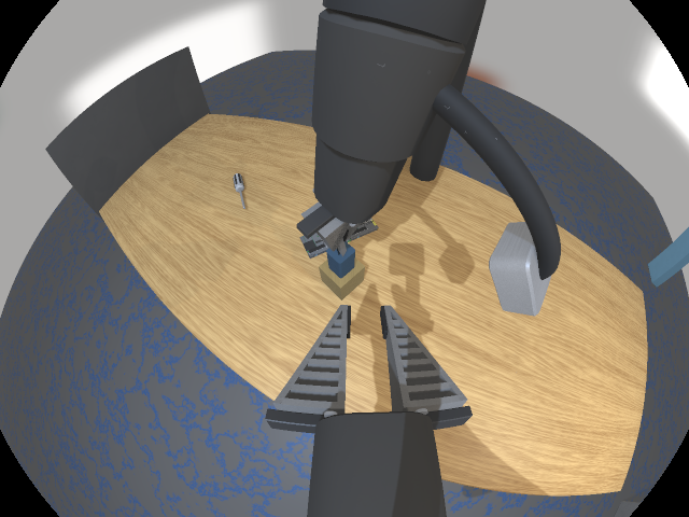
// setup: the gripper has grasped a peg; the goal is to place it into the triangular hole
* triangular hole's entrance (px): (340,251)
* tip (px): (342,252)
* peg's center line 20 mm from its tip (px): (340,243)
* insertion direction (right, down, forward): [0.02, 0.51, 0.86]
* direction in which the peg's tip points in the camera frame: [0.12, 0.44, 0.89]
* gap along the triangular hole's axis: 1.6 mm
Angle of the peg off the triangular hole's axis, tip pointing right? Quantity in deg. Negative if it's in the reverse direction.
6
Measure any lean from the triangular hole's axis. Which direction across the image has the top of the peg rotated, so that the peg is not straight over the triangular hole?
Left
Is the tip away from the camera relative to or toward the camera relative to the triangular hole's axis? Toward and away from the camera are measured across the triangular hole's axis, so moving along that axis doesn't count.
toward
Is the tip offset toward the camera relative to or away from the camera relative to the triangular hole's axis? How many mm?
toward, 3.6 mm
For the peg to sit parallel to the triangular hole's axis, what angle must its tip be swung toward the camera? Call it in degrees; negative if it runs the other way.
4
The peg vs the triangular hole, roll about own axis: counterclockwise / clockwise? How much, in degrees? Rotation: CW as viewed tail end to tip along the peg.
Unclear from this view: somewhere between 8° counterclockwise and 47° counterclockwise. I'd look again from closer, or from another side.
